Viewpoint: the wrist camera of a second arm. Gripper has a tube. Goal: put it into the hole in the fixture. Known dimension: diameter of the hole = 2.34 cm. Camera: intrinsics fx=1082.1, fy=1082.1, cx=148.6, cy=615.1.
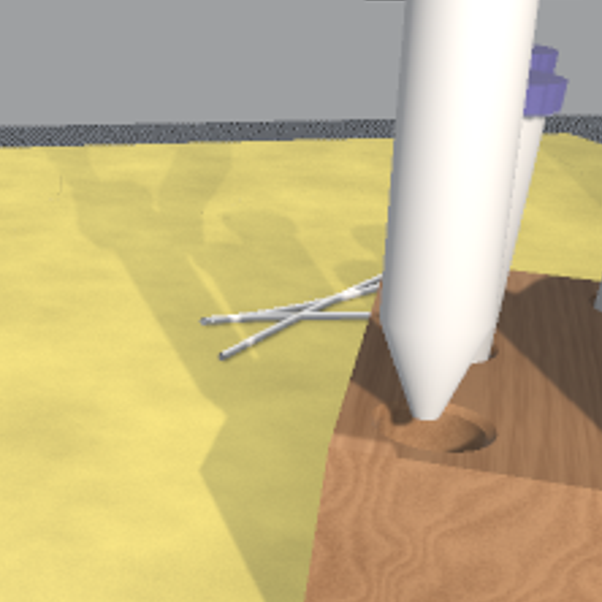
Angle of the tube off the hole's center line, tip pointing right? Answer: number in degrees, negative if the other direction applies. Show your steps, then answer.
Tip at (425, 415)
50 mm back along its center line: (453, 162)
If it were straight, that would be at (478, 166)
The difference has a component of 25.4 px left
At about 5.47 px/mm, that's 25.4 / 5.47 = 4.6 mm
Its tail end leans asin(4.6 / 50) = 5° that way, so its tip points right
So: 5
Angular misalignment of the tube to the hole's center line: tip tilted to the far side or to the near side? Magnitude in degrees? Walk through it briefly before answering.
If it were straight, the tube would be seen about 67° from end-on
It's seen about 70° from end-on
Its tail end leans 70 - 67 = 3° to the far side, so its tip points to the near side
So: Near side, 3°
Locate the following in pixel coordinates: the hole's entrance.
(433, 424)
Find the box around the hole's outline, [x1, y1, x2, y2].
[378, 402, 488, 448]
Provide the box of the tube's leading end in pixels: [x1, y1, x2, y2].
[412, 411, 439, 420]
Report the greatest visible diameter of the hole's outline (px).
112 px
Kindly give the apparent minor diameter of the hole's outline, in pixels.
44 px
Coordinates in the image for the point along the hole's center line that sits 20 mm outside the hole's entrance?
(452, 333)
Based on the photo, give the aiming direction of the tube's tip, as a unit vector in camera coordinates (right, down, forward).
[0.03, 0.86, 0.51]
